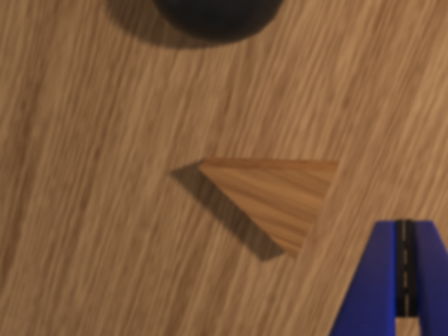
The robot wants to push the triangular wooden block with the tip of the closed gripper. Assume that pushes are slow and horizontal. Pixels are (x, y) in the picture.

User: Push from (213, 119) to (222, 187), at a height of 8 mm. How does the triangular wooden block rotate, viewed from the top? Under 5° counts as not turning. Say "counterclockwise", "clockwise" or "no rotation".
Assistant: counterclockwise
